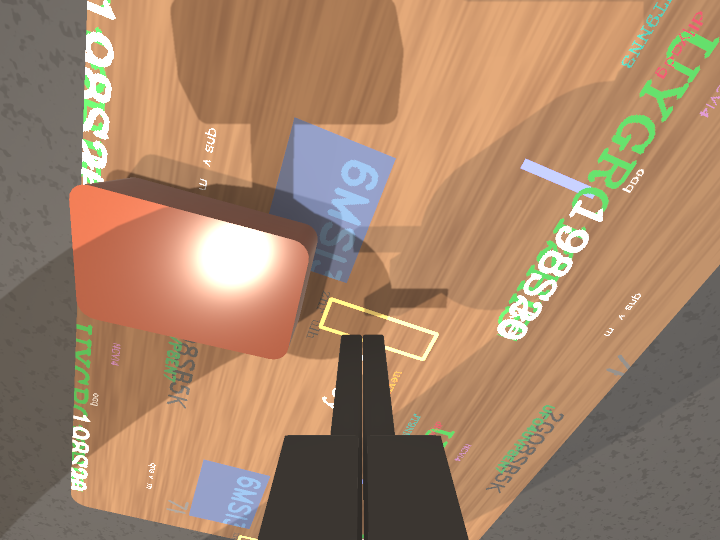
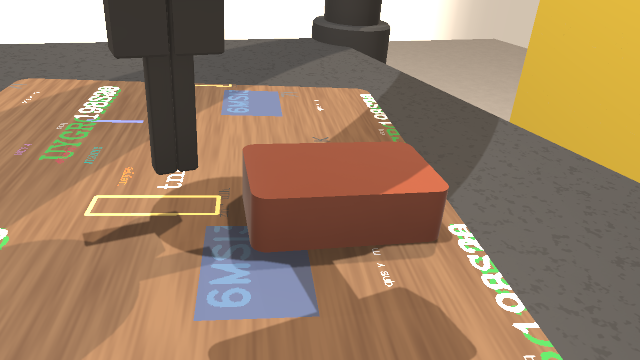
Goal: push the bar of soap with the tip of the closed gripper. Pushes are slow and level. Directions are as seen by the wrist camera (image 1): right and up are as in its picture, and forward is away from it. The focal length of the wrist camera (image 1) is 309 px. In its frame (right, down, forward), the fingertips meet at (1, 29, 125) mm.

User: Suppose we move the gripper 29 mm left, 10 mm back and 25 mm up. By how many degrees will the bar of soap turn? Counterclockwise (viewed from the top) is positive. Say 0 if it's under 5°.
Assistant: 11
